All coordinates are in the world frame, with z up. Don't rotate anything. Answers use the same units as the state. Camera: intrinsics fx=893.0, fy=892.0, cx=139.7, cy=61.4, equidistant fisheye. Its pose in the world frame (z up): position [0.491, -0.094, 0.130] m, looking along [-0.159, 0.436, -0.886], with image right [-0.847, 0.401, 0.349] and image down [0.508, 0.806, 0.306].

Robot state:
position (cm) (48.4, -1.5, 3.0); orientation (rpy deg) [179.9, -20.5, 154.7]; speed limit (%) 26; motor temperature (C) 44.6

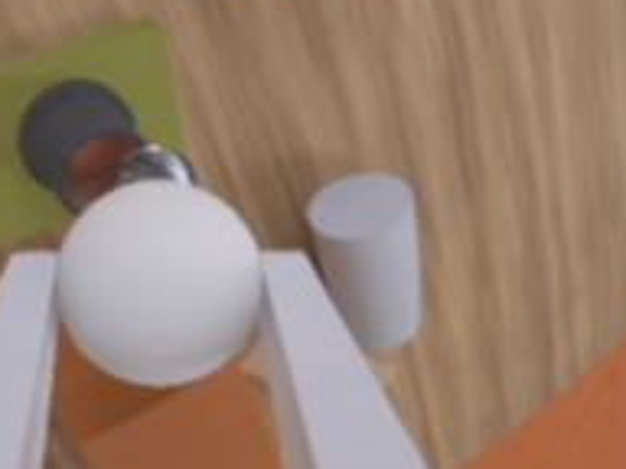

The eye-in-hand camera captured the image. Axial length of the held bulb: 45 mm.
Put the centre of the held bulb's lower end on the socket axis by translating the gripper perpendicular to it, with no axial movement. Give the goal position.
(49.0, -1.8, 3.0)
